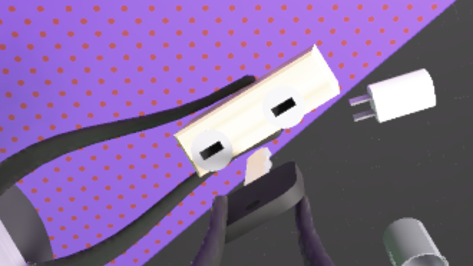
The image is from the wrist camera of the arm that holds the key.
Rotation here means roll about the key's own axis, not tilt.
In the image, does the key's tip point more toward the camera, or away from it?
Away
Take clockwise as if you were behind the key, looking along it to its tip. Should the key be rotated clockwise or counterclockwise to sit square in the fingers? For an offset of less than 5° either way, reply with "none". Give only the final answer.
Clockwise
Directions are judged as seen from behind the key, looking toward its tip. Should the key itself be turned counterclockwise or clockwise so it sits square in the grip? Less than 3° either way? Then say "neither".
Clockwise
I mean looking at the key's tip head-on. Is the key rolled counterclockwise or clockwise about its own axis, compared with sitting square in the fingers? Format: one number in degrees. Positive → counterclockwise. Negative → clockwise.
-30.4
